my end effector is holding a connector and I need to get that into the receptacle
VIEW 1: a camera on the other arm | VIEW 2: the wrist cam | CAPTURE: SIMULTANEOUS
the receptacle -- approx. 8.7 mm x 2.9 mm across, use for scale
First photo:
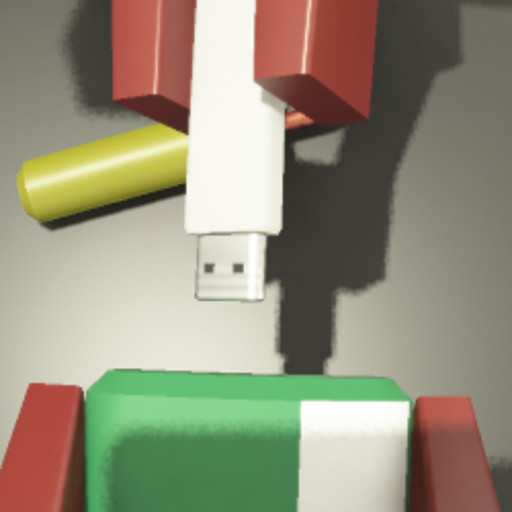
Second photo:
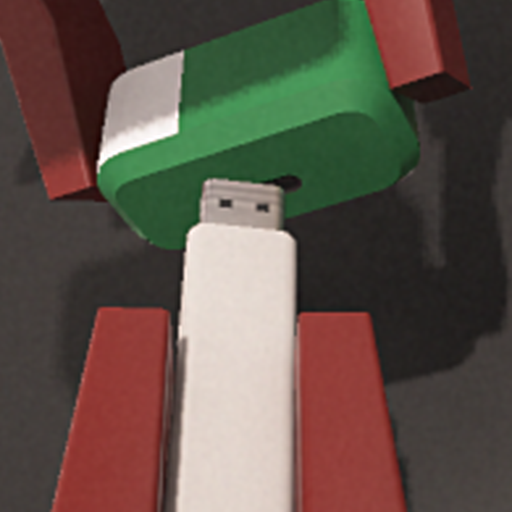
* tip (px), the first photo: [229, 300]
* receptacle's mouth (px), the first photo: [245, 374]
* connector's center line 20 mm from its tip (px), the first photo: [236, 114]
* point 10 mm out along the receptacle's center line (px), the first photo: [248, 287]
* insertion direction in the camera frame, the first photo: [-0.03, 0.99, -0.14]
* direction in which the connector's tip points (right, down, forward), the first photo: [-0.04, 0.99, -0.12]
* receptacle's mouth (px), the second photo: [265, 191]
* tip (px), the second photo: [243, 189]
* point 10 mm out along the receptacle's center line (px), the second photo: [264, 261]
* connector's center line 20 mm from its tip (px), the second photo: [235, 354]
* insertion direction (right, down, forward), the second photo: [0.03, -0.68, 0.74]
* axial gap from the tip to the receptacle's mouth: 7.8 mm
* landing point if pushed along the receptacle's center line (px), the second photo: [245, 133]
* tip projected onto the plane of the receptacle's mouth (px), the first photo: [226, 376]
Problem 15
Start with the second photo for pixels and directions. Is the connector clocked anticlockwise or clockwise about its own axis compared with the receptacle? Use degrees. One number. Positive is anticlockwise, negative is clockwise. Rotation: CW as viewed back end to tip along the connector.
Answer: -33.2
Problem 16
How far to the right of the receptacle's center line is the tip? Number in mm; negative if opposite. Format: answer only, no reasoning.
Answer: -2.3
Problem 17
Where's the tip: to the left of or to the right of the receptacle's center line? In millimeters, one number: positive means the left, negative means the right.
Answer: 2.3
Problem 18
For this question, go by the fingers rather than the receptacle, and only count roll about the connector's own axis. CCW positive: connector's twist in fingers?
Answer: -6.4°
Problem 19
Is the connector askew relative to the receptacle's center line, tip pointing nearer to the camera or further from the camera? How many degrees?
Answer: 0.5° further
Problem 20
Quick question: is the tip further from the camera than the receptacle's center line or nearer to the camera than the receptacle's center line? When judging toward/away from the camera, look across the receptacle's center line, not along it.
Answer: nearer
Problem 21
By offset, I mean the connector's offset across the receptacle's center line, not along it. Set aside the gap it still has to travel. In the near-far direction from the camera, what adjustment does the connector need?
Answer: Move it farther from the camera.
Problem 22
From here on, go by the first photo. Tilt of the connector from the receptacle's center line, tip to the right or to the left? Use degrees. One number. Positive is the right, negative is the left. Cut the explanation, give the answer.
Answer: -0.5
